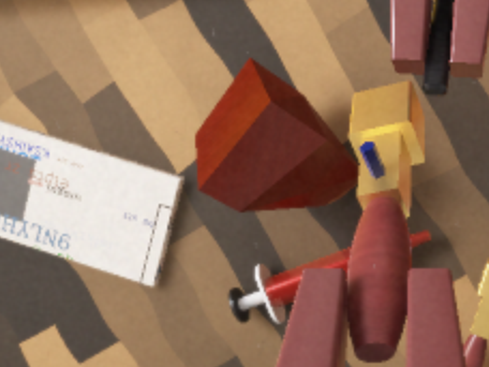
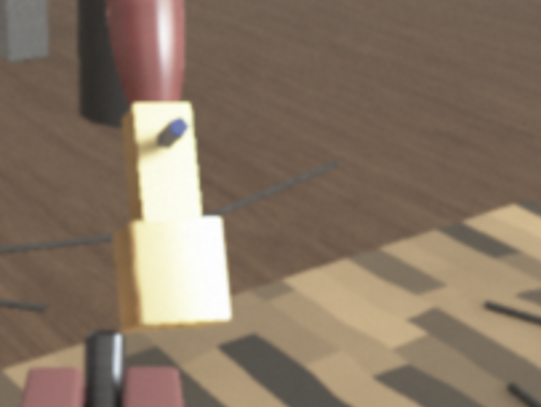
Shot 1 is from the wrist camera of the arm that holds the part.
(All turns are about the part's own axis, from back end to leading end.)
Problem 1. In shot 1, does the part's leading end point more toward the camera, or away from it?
away
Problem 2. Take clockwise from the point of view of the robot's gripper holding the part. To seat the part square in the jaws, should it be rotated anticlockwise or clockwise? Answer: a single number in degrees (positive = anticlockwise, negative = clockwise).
-15
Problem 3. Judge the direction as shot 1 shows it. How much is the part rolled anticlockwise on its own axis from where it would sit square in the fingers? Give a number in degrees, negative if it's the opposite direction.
15
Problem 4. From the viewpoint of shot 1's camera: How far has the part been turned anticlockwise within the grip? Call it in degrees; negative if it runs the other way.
15
